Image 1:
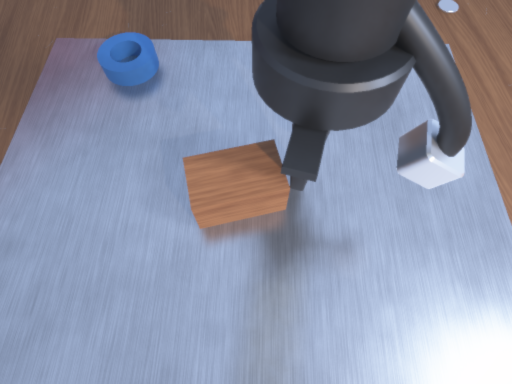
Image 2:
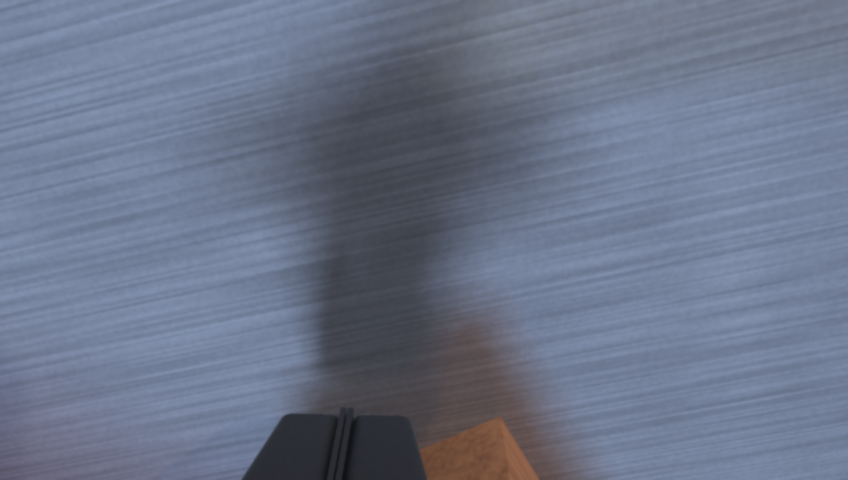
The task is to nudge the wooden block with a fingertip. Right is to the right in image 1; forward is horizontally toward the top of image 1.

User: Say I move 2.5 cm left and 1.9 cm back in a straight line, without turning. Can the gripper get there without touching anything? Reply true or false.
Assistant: false
